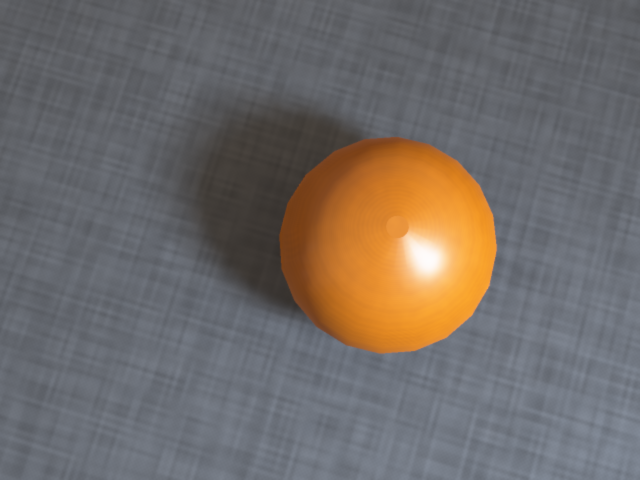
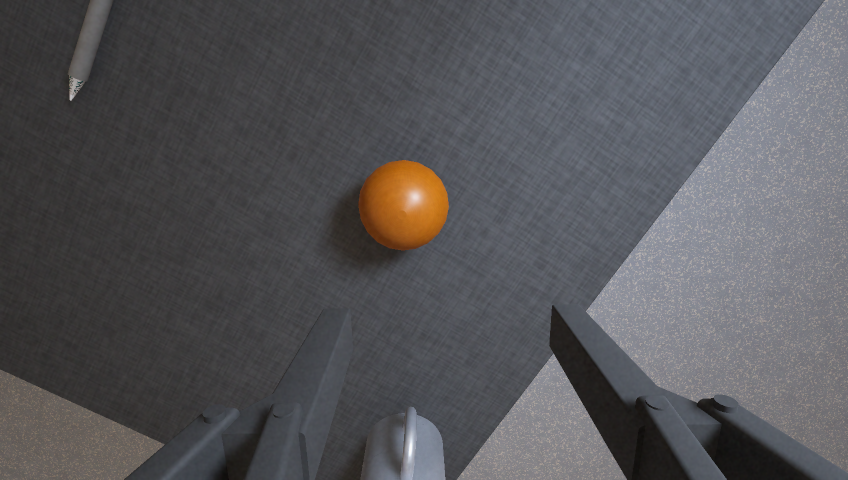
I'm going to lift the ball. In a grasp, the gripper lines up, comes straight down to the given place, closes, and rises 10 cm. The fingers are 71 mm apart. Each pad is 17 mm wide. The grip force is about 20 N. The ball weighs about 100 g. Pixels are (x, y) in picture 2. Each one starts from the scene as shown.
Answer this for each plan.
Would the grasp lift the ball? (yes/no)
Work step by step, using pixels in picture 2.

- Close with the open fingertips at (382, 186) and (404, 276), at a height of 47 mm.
Way in: a finger hits the ball at (391, 186).
Answer: no

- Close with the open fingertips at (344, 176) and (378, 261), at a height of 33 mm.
Way in: clear.
The fingers overlap it by 22 mm from their tips.
They meet a corner or a slope.
That's too steep for friction to hold.
Answer: no
